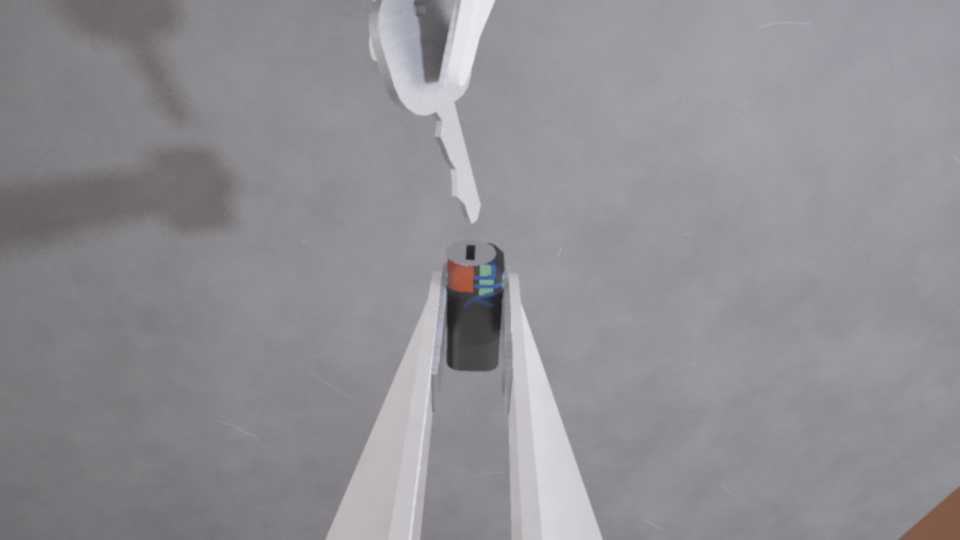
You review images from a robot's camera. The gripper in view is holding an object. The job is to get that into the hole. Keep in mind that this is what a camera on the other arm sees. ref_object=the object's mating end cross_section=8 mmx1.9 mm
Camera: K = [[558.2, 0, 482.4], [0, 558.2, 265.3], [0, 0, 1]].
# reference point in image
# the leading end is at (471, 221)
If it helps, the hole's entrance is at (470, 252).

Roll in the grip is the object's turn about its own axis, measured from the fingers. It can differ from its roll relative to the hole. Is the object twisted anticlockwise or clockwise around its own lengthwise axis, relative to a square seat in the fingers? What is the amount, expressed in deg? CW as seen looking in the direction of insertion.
clockwise, 24°
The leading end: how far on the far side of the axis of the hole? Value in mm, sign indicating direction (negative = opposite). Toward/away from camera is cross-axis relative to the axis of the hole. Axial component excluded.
+3.0
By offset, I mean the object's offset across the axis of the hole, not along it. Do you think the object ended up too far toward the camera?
No
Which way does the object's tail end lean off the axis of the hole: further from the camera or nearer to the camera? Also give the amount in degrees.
further, 1°
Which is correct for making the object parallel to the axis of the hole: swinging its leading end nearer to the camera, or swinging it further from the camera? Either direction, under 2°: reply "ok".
ok
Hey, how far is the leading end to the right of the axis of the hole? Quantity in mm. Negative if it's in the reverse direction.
+0.1
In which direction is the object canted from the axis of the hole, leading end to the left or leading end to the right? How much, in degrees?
right, 15°
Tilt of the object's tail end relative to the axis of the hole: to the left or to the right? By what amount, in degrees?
left, 15°
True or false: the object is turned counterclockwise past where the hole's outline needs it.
False
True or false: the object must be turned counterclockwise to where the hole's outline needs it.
True
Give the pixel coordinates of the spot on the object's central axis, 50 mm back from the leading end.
(419, 27)
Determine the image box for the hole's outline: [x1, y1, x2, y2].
[465, 244, 475, 260]
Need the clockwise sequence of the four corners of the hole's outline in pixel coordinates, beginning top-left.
(466, 244), (475, 245), (474, 260), (465, 260)
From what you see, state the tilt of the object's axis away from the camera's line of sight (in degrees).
65°
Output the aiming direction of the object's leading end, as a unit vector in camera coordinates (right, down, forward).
[0.23, 0.84, 0.49]
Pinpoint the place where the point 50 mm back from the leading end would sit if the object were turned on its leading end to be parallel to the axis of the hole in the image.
(477, 22)
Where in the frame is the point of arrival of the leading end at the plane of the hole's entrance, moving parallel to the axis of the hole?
(471, 247)
